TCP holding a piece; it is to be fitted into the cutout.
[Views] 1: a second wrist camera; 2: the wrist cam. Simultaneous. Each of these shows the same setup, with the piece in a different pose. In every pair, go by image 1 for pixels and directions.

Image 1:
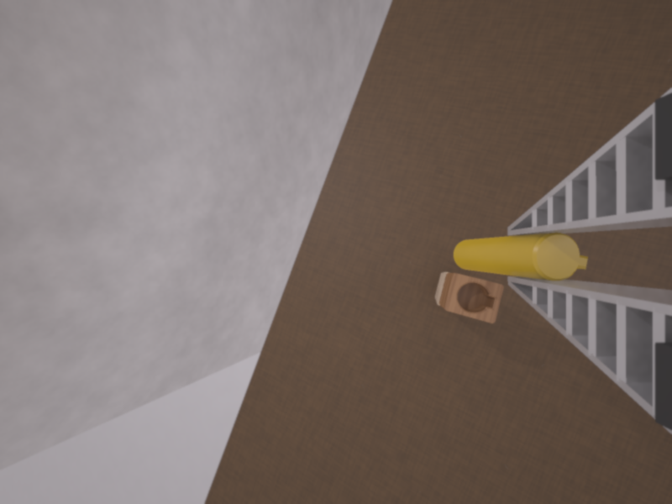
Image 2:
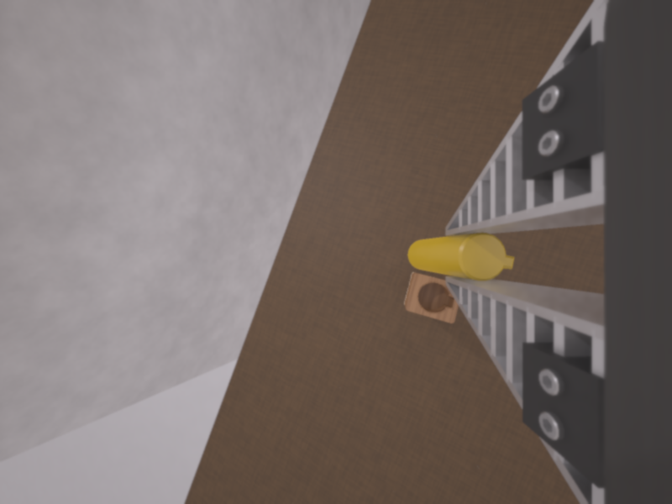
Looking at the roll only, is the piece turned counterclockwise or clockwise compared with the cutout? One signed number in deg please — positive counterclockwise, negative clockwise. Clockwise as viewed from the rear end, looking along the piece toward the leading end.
3
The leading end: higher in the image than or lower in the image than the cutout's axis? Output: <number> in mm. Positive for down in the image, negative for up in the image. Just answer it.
-29
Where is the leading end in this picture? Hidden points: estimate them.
(467, 254)
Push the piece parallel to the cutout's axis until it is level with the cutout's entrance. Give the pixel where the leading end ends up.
(457, 256)
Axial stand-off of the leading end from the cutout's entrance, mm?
28 mm

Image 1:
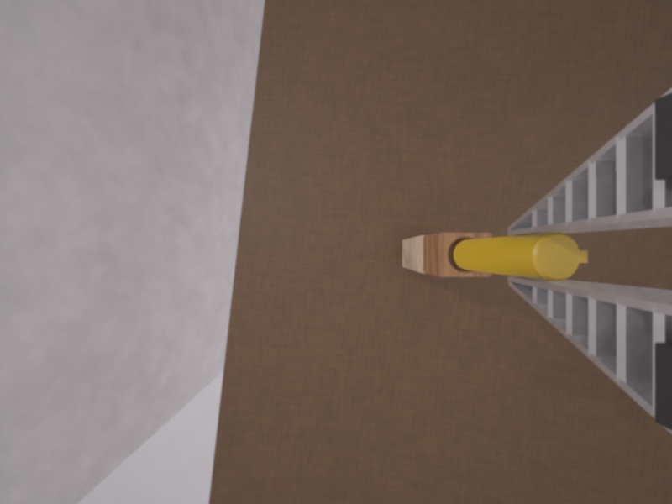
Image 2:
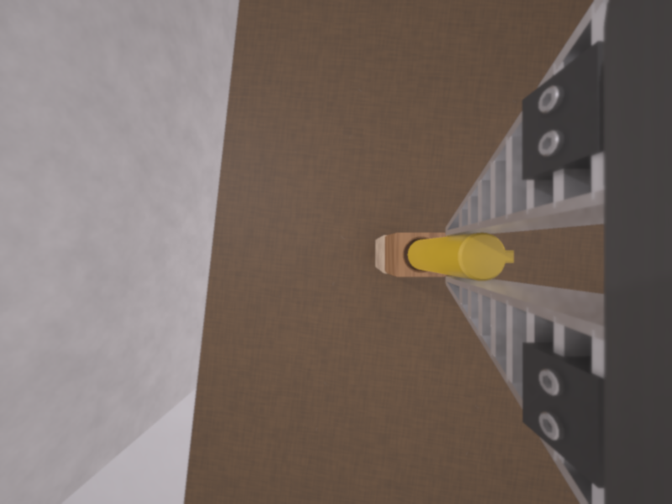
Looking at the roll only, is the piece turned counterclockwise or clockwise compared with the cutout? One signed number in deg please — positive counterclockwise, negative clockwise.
0
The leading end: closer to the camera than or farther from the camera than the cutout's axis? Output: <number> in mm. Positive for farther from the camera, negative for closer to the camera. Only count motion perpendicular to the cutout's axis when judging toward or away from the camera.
0
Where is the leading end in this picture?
(467, 254)
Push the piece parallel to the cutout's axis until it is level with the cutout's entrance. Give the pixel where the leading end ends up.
(465, 254)
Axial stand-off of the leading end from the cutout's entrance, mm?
2 mm

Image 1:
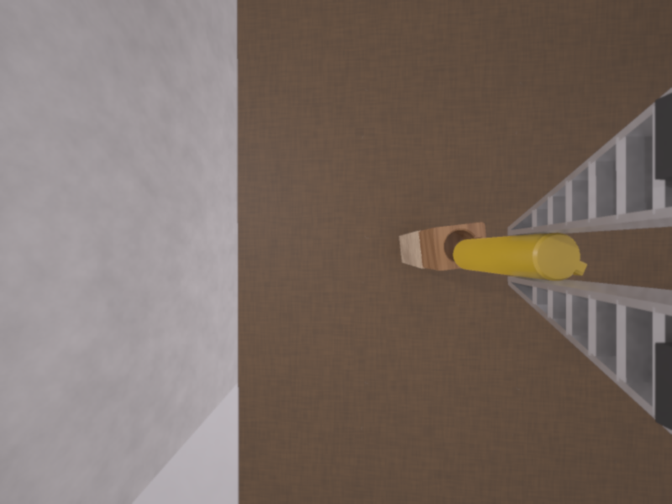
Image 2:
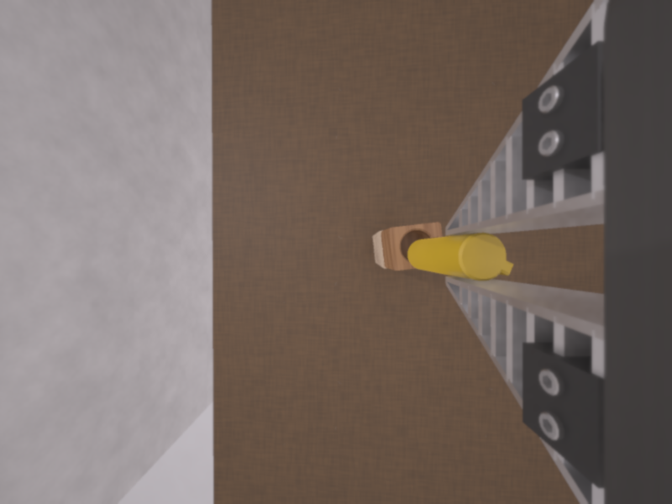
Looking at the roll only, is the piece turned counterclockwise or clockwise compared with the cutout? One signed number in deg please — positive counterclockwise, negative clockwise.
-31
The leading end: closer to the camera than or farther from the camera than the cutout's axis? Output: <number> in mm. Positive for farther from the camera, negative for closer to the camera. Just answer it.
1
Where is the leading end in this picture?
(467, 254)
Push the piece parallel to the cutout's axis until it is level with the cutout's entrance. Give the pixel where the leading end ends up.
(462, 254)
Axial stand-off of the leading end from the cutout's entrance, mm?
5 mm

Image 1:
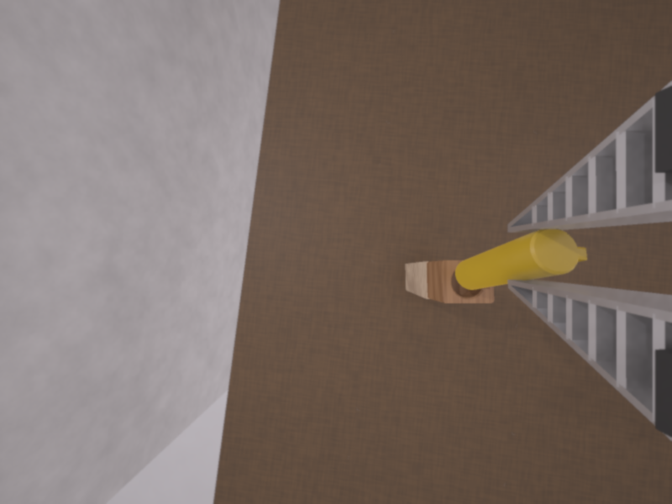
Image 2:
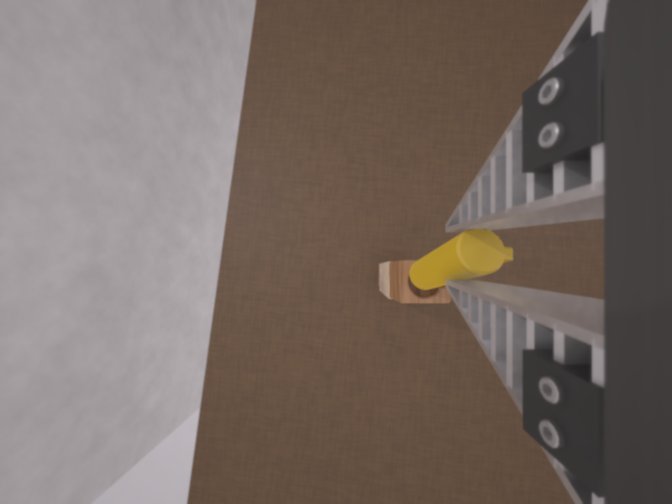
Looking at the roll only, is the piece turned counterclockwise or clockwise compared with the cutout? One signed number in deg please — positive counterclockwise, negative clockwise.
-7
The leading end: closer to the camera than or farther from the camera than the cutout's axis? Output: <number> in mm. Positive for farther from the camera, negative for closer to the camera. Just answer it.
-4
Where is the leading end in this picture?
(469, 274)
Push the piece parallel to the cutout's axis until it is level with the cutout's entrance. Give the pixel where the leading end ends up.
(461, 274)
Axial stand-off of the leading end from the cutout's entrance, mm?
10 mm

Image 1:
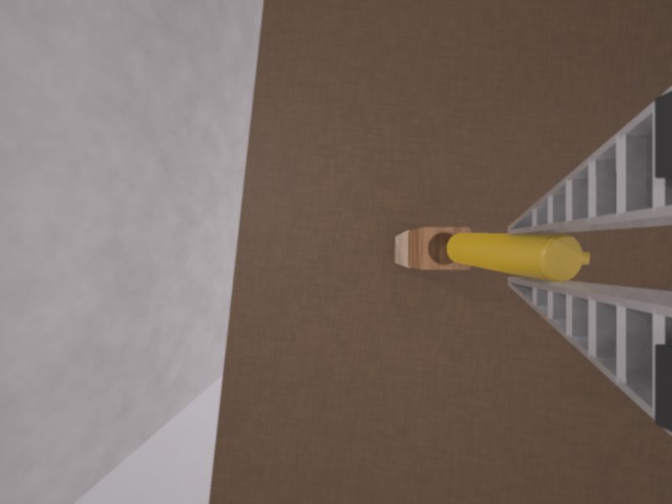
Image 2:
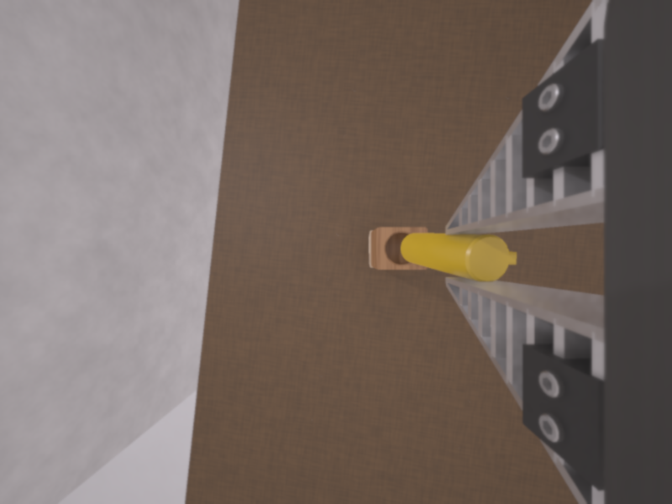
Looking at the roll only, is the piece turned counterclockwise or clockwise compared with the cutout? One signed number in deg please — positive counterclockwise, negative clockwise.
0
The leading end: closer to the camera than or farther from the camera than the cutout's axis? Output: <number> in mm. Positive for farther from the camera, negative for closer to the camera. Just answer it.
6
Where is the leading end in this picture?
(459, 247)
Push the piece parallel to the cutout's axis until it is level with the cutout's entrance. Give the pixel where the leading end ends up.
(453, 248)
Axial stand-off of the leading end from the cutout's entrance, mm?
10 mm
